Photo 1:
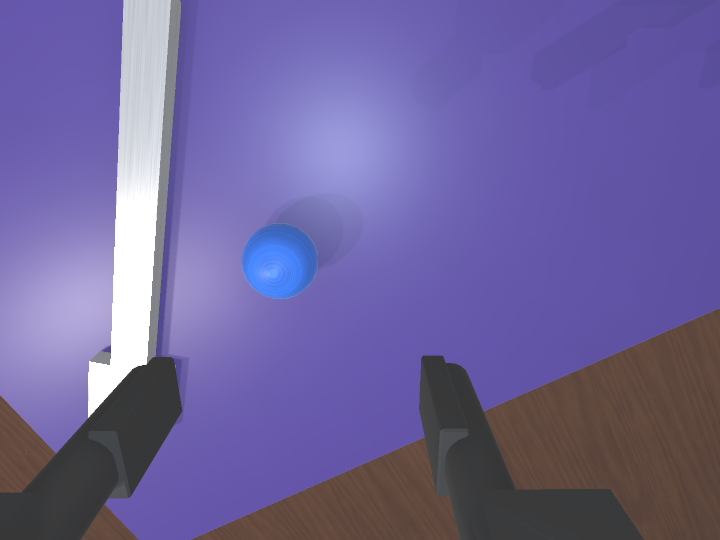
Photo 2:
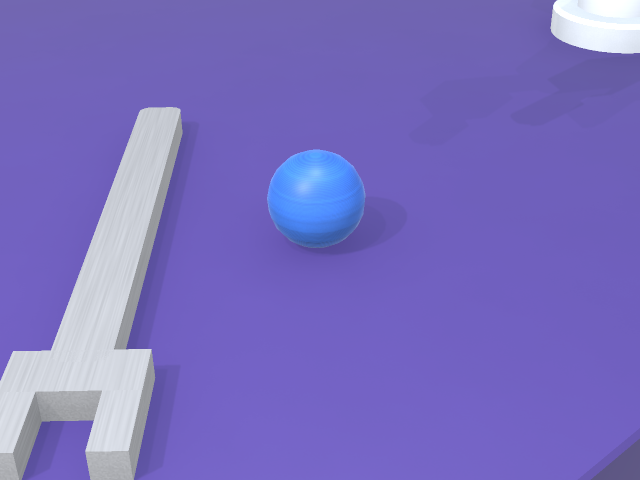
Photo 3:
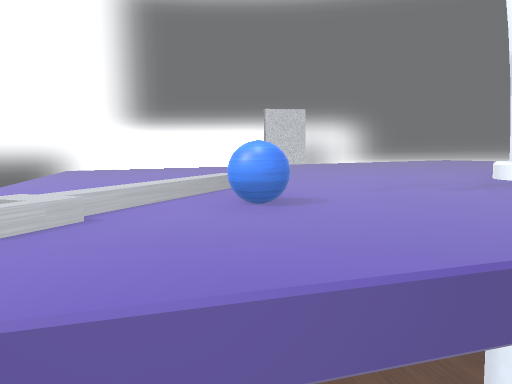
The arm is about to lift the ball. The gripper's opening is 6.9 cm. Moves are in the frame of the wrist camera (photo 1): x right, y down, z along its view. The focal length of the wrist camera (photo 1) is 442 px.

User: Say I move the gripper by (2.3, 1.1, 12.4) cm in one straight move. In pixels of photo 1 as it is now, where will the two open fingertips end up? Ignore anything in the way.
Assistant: (309, 346) and (431, 345)

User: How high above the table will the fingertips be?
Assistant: 5.3 cm

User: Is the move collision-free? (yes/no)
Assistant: yes

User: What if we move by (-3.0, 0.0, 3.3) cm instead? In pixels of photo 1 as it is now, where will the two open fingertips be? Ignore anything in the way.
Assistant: (131, 361) and (323, 359)

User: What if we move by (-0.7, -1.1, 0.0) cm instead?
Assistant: (155, 347) and (397, 345)

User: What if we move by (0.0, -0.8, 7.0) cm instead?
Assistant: (243, 325) and (398, 324)
